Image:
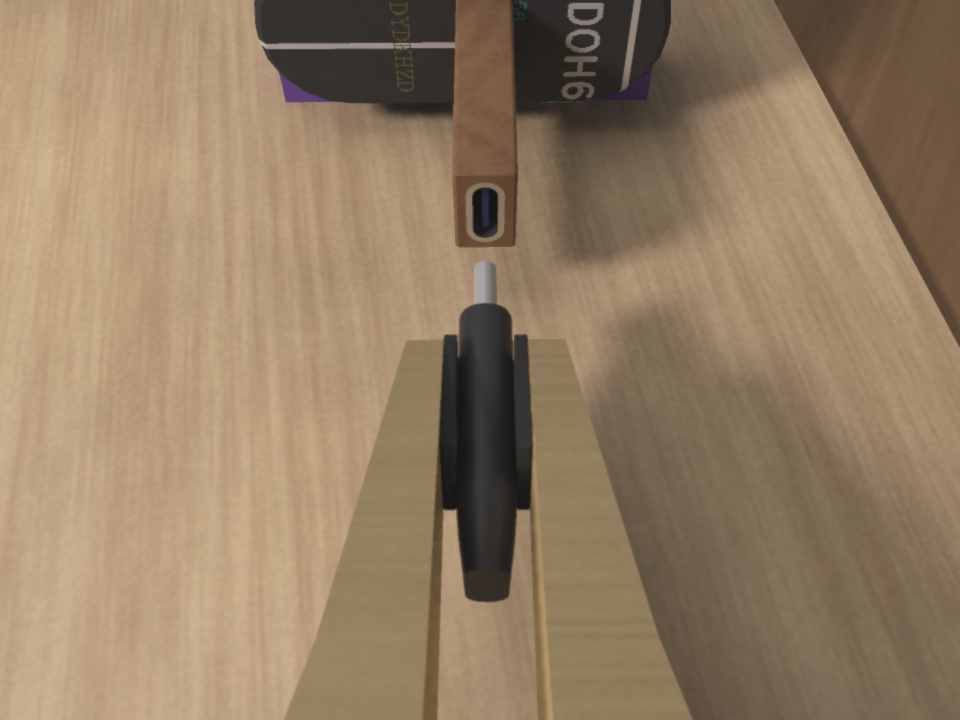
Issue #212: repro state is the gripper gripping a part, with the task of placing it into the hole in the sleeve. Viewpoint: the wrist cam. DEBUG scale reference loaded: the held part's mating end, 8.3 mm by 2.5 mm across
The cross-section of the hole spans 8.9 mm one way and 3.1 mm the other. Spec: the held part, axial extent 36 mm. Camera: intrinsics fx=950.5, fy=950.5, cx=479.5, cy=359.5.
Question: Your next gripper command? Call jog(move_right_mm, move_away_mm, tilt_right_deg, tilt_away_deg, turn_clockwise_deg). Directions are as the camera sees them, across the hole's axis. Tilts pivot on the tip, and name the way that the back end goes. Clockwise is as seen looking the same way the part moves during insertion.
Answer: jog(0.0, 0.0, 0, 0, 0)
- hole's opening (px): (485, 213)
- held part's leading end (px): (485, 282)
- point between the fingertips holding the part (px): (485, 366)
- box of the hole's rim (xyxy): [472, 187, 498, 237]
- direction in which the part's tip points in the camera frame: [0.00, -0.83, 0.56]
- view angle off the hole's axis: 47°
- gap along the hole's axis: 11 mm
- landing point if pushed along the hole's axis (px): (485, 213)
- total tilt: 0°
